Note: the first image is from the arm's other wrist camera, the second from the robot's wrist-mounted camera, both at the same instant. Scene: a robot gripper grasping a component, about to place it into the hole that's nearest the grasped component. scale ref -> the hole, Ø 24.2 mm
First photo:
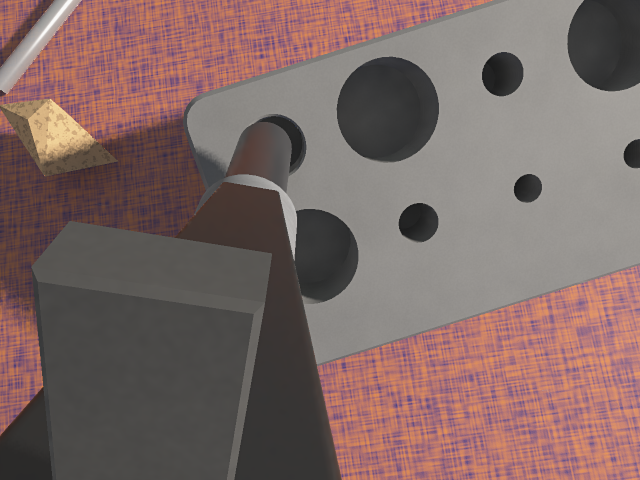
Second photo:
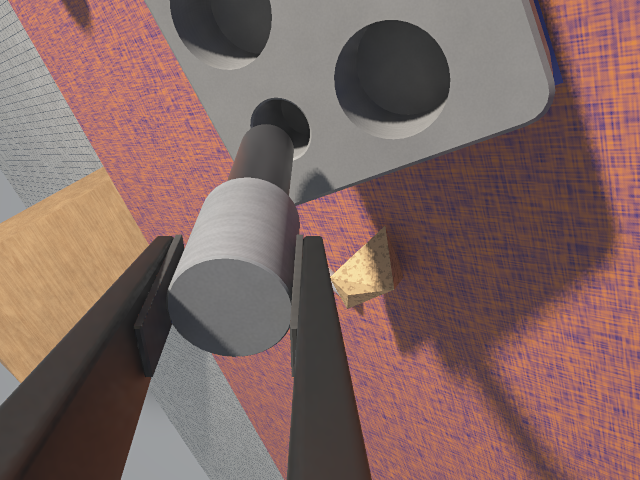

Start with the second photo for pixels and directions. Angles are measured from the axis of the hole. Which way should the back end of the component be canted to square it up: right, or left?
It should be canted left.
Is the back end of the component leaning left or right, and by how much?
Right, 19°
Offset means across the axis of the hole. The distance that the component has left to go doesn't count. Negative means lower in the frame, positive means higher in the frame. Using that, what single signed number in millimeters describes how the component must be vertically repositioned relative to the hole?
+3.0 mm
